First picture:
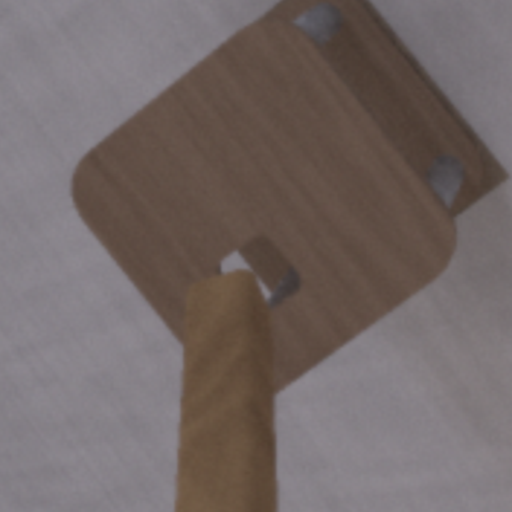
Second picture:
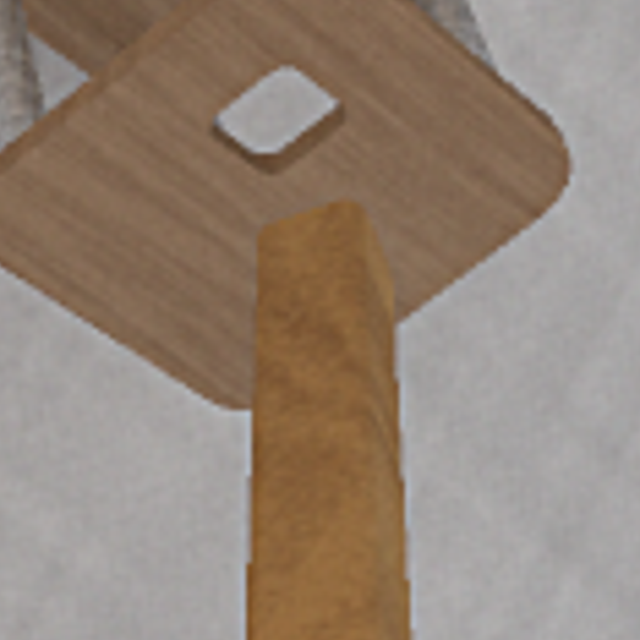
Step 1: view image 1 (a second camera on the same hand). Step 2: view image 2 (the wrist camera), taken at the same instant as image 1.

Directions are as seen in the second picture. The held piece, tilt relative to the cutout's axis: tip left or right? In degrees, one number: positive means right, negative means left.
9
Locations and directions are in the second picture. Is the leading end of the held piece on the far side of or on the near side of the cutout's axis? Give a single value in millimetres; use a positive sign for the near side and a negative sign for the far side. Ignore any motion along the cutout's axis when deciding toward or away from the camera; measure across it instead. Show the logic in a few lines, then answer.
The second picture: tip at (325, 256), cutout at (278, 122)
The first picture: tip at (229, 304), cutout at (258, 277)
Let g be the gap along the axis, d the offset away from the second picture's camera, and s the offset to the right in the second picture
s ≈ 0.2 mm
In the second picture it looks 10.5 mm out along the axis: 0.69 g + 0.72 d = 10.5
In the first picture it looks 4.6 mm out along the axis: 0.35 g - 0.62 d + 0.7 s = 4.6
Solving: g = 14.3 mm, d = 0.9 mm
Answer: -0.9
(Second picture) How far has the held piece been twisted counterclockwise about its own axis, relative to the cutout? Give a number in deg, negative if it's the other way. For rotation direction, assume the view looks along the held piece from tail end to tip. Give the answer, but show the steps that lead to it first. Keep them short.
Across its tip, its midline runs from (271, 273) to (379, 239)
Matched to the cutout, that would run from (282, 289) to (368, 223)
So it's rolled about 21° clockwise
Answer: -21
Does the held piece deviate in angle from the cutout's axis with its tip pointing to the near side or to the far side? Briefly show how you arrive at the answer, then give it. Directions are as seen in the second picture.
If it were straight, the held piece would be seen about 47° from end-on
It's seen about 31° from end-on
Its tail end leans 47 - 31 = 16° to the near side, so its tip points to the far side
Answer: Far side
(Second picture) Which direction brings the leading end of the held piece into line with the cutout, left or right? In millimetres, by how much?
0.2 mm left
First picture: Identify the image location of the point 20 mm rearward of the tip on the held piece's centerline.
(228, 401)
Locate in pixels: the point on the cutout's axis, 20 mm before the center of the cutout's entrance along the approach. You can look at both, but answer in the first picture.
(221, 325)
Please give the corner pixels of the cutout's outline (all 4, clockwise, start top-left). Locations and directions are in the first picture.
(210, 269), (263, 229), (307, 284), (254, 324)
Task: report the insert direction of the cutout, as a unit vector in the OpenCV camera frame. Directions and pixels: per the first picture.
[0.22, -0.15, 0.96]
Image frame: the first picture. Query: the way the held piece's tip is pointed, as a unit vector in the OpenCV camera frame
[0.00, -0.39, 0.92]
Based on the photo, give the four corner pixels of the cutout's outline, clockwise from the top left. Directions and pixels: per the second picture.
(200, 128), (285, 61), (355, 115), (271, 181)
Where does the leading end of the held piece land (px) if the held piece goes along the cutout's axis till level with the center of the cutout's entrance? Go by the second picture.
(283, 129)
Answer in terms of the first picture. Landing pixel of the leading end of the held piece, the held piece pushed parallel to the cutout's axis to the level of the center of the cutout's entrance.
(255, 270)
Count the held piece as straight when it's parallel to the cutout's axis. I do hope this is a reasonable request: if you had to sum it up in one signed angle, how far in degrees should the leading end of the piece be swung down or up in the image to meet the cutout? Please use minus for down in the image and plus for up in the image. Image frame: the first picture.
-14°
